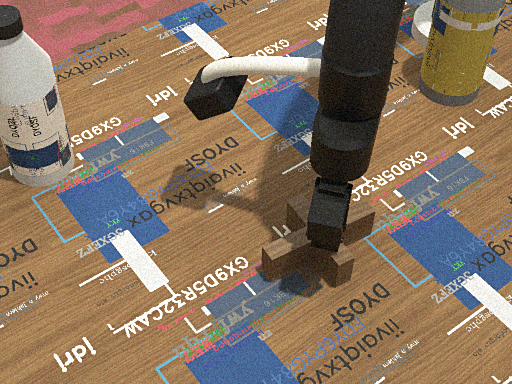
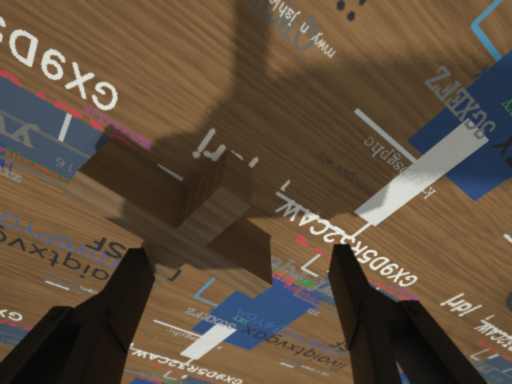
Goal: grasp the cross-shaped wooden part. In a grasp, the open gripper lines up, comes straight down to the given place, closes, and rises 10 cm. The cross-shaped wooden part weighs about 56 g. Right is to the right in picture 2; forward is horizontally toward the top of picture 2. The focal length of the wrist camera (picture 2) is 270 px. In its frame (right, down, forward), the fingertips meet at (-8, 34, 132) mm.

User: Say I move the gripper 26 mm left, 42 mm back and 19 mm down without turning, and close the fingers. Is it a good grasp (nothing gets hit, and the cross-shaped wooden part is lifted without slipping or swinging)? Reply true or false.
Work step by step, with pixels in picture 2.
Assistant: Open fingertips: (133, 284) and (271, 282)
Their height above the table: 17 mm
Way in: clear.
The fingers overlap it by 16 mm from their tips.
They only catch its edge, so the first finger pushes it aside.
Answer: false
